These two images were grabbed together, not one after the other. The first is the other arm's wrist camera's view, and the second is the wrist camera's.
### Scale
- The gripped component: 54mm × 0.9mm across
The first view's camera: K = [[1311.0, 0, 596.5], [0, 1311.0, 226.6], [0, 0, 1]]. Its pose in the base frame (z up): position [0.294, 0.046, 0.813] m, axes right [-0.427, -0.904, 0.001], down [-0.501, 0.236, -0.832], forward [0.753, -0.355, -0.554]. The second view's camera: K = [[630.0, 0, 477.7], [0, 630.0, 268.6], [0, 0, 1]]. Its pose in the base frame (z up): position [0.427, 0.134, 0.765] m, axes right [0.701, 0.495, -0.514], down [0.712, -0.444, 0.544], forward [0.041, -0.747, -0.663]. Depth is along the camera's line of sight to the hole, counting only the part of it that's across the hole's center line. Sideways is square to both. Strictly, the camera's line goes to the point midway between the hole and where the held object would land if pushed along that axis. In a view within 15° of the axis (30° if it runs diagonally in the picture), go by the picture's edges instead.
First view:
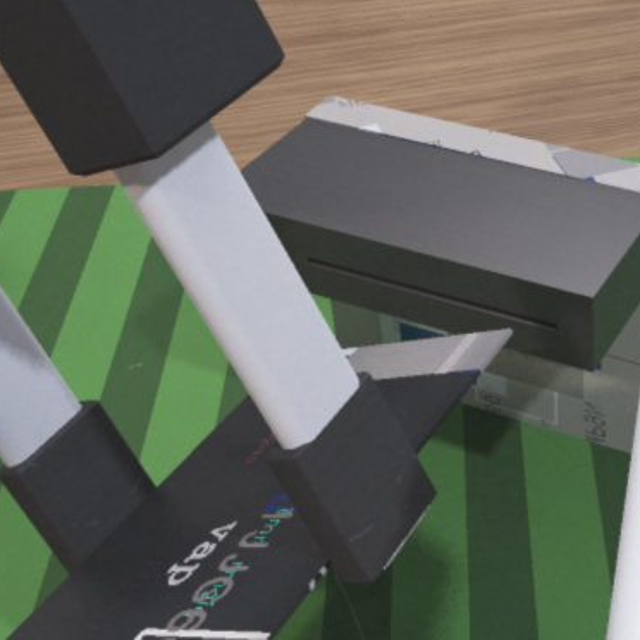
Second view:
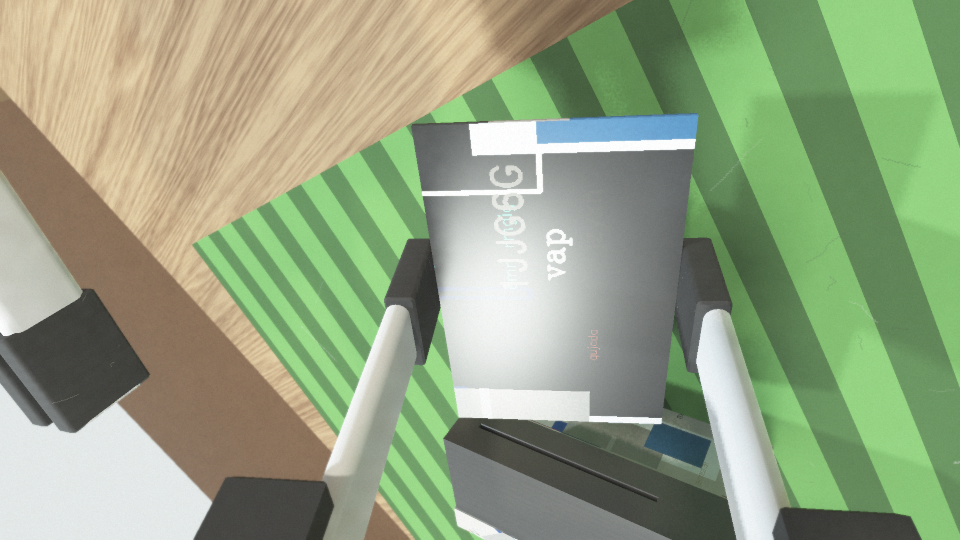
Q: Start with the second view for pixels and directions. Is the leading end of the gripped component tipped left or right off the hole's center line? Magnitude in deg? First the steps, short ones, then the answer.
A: Leading end at (557, 419)
50 mm back along its center line: (553, 271)
If it were straight, that would be at (553, 271)
The difference has a component of 0.0 px left
At about 4.51 px/mm, that's 0.0 / 4.51 = 0.0 mm
Its tail end leans asin(0.0 / 50) = 0° that way
Final answer: 0°
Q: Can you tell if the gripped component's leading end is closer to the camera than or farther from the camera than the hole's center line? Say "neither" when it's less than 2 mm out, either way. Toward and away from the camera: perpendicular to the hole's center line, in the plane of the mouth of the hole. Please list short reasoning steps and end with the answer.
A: The second view: leading end at (557, 419), hole at (562, 459)
The first view: leading end at (393, 344), hole at (427, 292)
Let g be the gap along the axis, d the offset away from the second view's camera, and s the offset to the right in the second view
s ≈ -1.0 mm
In the second view it looks 10.4 mm out along the axis: 0.6 g + 0.8 d = 10.4
In the first view it looks 1.8 mm across the axis (right is positive): 0.89 d - 0.46 s = 1.8
Solving: g = 15.3 mm, d = 1.5 mm
Final answer: neither
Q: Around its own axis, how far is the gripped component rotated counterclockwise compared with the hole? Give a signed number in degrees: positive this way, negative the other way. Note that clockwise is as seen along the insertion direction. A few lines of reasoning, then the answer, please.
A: Across its leading end, its midline runs from (464, 416) to (655, 422)
Matched to the hole, that would run from (476, 388) to (650, 455)
So it's rolled about 24° counterclockwise
Final answer: +24
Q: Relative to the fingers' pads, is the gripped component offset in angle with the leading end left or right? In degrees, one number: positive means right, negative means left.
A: +1
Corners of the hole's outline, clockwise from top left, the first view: (311, 258), (550, 323), (550, 328), (312, 264)
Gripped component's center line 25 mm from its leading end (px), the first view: (316, 430)
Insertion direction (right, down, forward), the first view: [0.40, -0.51, 0.76]
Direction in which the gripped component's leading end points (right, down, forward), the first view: [0.40, -0.51, 0.76]
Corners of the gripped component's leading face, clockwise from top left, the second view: (464, 415), (655, 421), (655, 424), (463, 417)
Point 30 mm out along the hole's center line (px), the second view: (560, 386)
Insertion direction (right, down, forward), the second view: [0.09, 0.80, 0.59]
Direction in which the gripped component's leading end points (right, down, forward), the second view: [0.09, 0.80, 0.59]
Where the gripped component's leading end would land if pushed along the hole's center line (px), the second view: (558, 455)
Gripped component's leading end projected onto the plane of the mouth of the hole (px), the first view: (434, 298)
